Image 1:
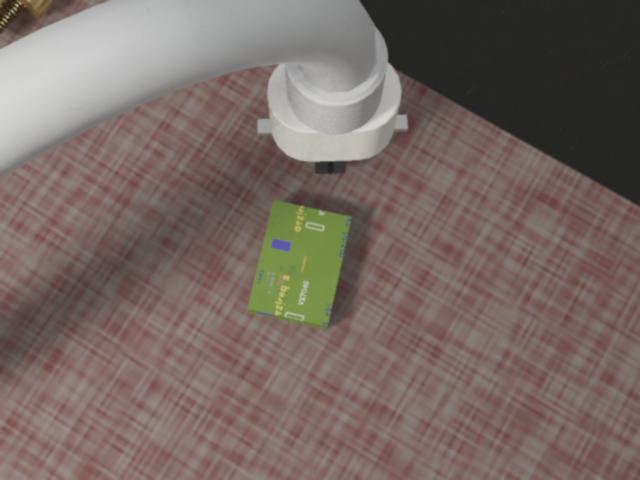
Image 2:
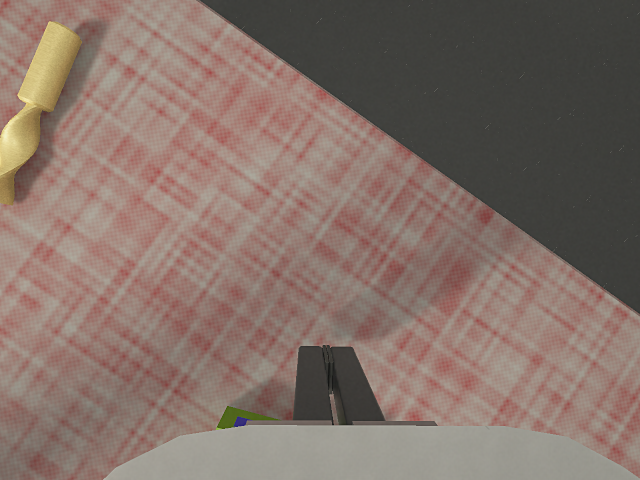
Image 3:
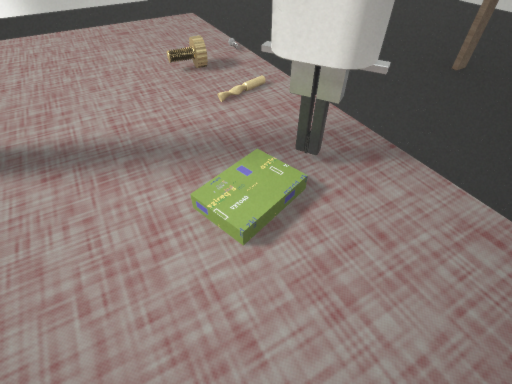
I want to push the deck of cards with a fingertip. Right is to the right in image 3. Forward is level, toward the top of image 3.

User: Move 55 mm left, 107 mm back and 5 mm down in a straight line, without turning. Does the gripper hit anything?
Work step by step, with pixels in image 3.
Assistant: Path of the gripper's tip: [307, 150] to [257, 233]
Height above the table: 13 mm to 8 mm
After 31 mm, a finger hits the deck of cards at [284, 163].
Answer: Yes.
